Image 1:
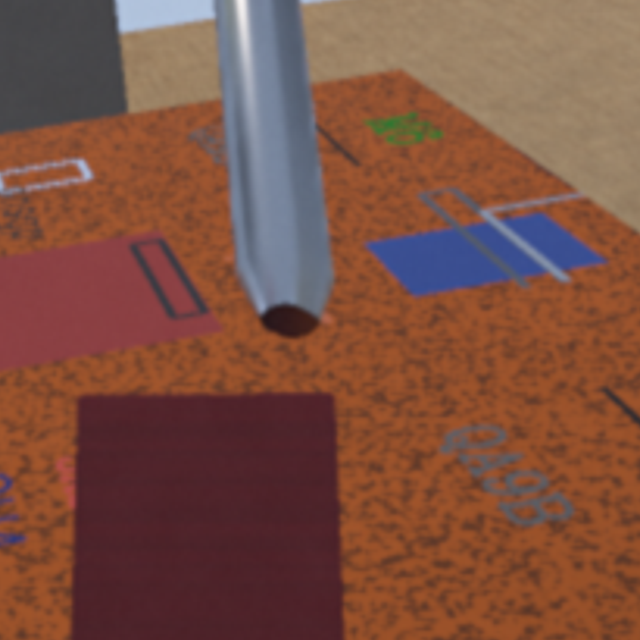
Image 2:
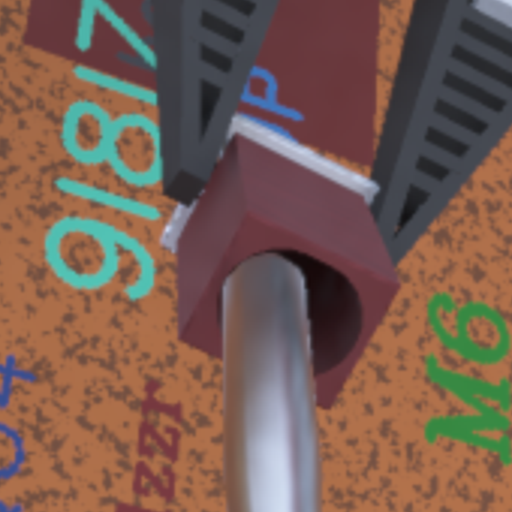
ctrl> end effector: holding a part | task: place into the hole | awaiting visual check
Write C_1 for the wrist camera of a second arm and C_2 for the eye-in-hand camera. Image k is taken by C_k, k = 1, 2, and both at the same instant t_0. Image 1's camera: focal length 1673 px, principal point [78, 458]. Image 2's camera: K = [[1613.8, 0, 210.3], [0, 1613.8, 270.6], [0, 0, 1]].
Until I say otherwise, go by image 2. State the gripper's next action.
Swing the part's back end 3° to the right and 9° toward the viewer, pivoting on its leading end. Twist it 44° clockwise, as seen from its back end. Shift the part 7.7 mm away from the viewer. Then slide it straight in.
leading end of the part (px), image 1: [289, 321]
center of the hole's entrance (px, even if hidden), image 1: [205, 436]
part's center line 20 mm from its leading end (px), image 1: [269, 121]
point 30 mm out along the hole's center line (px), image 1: [203, 101]
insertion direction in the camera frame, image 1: [-0.02, 0.92, -0.39]
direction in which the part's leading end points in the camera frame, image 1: [0.01, 0.84, -0.54]
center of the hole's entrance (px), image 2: [289, 314]
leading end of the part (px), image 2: [262, 270]
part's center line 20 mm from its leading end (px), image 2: [267, 374]
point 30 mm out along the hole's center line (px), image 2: [313, 430]
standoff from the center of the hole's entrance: 7.1 mm
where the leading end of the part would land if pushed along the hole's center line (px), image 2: [258, 248]
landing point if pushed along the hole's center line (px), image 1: [291, 408]
